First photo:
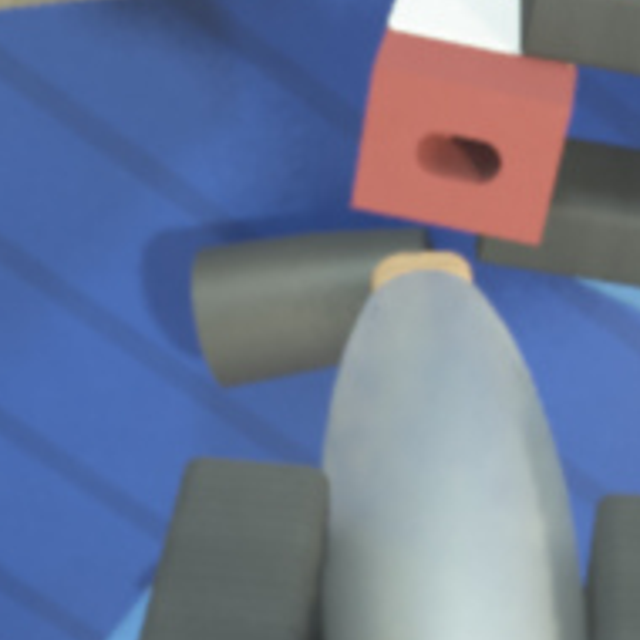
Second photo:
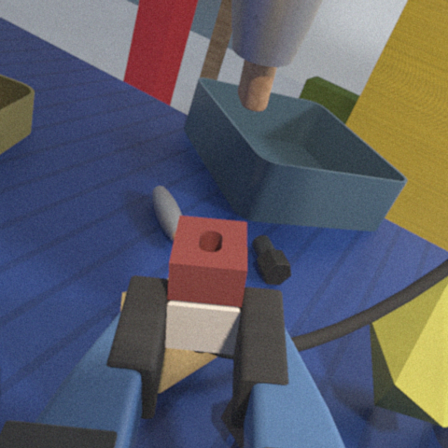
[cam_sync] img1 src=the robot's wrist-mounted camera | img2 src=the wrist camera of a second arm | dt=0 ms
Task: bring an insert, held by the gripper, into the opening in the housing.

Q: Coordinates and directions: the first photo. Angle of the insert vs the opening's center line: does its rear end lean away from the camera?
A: no
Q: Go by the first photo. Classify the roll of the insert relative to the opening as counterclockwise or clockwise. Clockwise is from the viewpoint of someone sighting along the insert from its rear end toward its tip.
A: counterclockwise
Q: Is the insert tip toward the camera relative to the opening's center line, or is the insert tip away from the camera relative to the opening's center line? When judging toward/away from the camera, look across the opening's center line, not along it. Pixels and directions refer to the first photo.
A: toward
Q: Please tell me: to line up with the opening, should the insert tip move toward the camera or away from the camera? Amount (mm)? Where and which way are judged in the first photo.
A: away, 4 mm
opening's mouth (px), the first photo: (458, 158)
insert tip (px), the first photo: (421, 276)
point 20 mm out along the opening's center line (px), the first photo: (432, 268)
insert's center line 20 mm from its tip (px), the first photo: (434, 411)
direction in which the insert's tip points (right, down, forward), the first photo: [-0.05, -0.53, 0.85]
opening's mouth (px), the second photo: (210, 241)
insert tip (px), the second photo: (251, 100)
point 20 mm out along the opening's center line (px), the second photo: (220, 148)
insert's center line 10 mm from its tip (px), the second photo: (265, 40)
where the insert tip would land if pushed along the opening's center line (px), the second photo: (232, 241)
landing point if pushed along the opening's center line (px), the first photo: (460, 114)
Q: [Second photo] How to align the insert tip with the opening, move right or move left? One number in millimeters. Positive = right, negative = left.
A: -4
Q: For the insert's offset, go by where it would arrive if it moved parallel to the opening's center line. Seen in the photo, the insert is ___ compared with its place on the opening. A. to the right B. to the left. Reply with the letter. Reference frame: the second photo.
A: A
